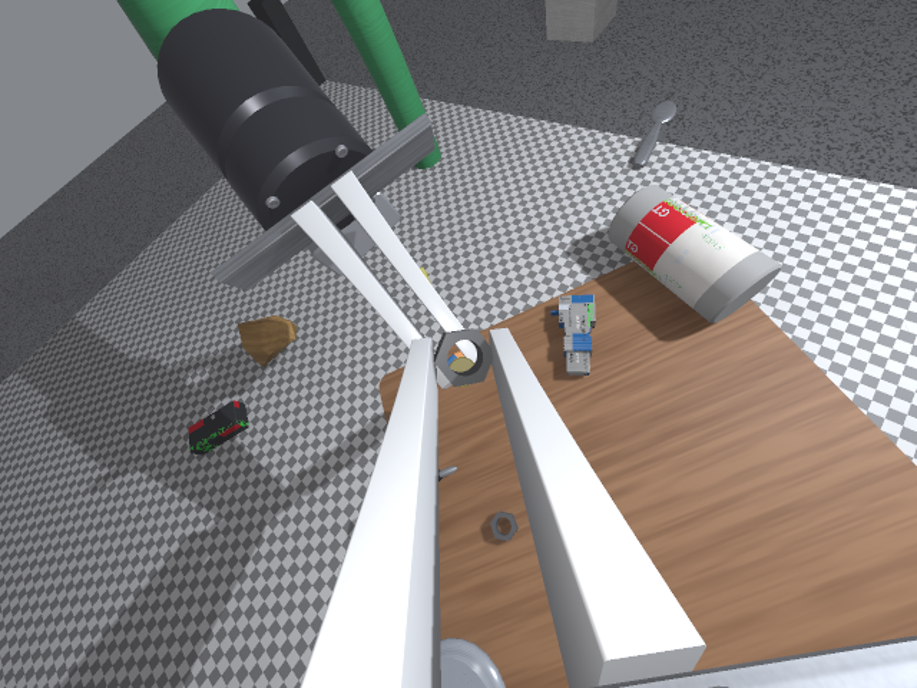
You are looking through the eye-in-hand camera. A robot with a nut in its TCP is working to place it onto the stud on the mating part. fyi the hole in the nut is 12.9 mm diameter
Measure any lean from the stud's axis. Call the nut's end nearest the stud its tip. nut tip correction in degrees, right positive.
10.2

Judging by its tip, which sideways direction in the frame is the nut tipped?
Left

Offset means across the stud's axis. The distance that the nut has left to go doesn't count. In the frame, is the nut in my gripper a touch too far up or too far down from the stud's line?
up

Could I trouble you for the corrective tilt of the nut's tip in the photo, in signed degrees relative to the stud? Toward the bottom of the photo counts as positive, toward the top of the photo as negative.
+6.2°
